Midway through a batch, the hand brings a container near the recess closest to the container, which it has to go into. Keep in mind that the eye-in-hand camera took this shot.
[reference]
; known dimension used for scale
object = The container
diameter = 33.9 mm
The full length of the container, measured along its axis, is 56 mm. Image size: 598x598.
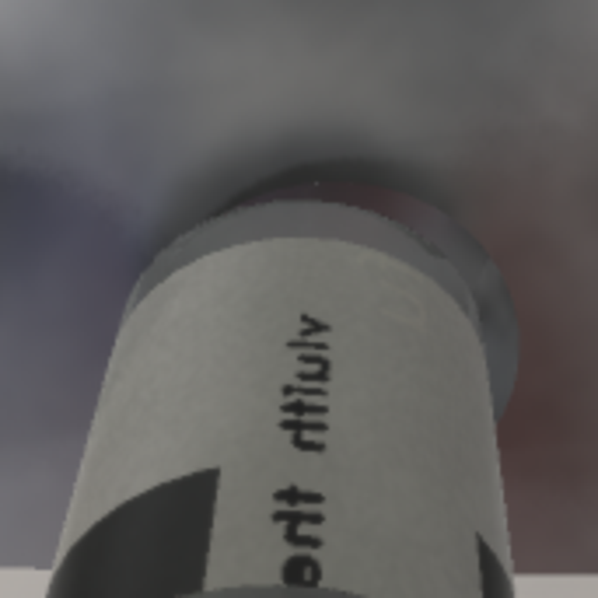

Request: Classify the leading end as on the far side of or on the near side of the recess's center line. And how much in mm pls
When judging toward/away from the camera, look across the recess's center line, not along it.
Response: Near side, 3.8 mm
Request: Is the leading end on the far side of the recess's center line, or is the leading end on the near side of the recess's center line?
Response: Near side
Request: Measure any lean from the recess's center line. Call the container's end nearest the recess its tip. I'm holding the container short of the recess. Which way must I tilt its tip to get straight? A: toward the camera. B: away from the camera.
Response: B
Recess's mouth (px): (332, 353)
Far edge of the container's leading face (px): (297, 451)
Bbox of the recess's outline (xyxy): [143, 182, 519, 514]
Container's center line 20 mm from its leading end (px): (288, 544)
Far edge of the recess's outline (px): (323, 515)
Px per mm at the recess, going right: 10.2
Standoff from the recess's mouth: 2.1 mm
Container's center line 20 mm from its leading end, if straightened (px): (289, 517)
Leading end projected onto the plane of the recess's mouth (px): (304, 318)
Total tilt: 7 degrees
